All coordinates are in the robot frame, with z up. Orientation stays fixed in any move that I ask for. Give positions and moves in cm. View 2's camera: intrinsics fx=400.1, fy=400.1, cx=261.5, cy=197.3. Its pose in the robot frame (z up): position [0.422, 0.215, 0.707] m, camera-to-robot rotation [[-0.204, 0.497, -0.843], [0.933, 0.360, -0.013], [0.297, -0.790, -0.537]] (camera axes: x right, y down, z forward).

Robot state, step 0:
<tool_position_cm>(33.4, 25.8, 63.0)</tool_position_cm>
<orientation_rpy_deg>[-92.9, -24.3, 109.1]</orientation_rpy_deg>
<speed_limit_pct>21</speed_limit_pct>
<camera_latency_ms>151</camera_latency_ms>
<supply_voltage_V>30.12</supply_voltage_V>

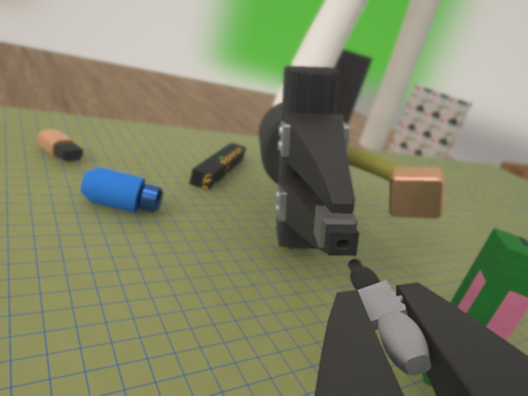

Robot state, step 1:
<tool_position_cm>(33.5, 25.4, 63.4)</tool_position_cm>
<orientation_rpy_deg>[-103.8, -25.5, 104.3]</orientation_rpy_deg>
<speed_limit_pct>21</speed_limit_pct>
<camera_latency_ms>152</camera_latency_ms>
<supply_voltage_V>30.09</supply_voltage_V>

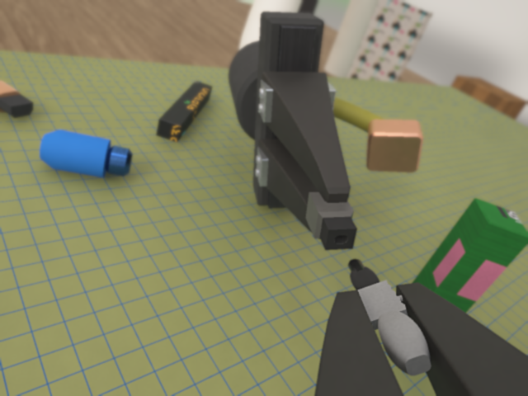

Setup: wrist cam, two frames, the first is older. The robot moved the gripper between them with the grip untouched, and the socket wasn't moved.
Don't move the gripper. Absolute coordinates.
(33.5, 25.4, 63.4)
